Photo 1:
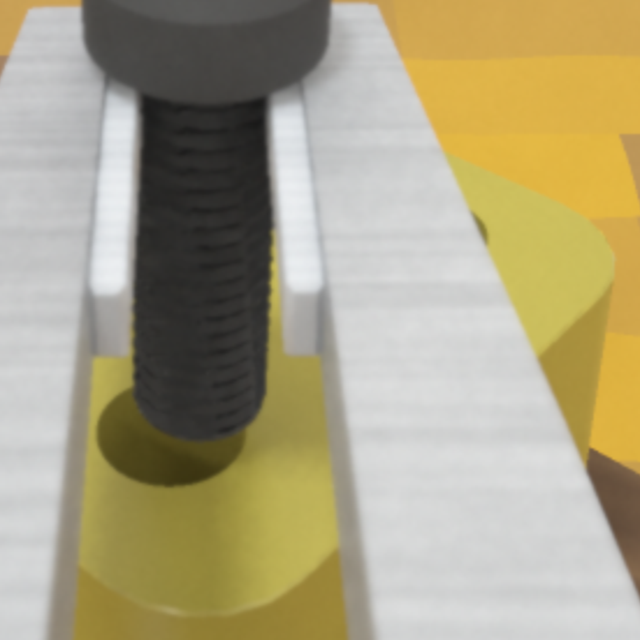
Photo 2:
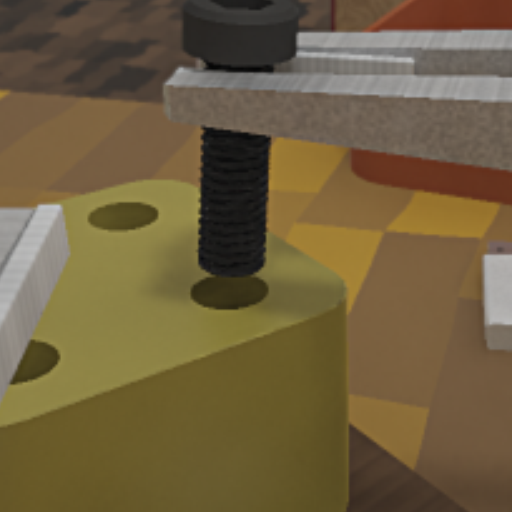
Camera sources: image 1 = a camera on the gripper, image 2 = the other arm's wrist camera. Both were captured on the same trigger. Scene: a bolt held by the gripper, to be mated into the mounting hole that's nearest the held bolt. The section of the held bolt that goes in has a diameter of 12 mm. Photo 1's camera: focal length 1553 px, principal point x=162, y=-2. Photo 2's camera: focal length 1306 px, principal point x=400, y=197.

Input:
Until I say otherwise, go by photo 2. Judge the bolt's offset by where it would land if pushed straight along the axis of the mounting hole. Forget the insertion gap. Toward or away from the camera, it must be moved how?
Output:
Toward the camera
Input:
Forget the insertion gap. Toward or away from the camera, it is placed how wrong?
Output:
Too far away from the camera
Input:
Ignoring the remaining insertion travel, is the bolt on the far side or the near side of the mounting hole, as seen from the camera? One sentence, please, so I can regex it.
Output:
It is on the far side.
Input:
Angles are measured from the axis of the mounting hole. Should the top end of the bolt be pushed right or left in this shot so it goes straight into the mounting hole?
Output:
Left.
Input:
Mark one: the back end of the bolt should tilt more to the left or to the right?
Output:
left
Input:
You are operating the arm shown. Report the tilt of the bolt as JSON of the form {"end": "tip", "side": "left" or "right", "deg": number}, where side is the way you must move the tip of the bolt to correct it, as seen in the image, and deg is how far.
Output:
{"end": "tip", "side": "right", "deg": 4}
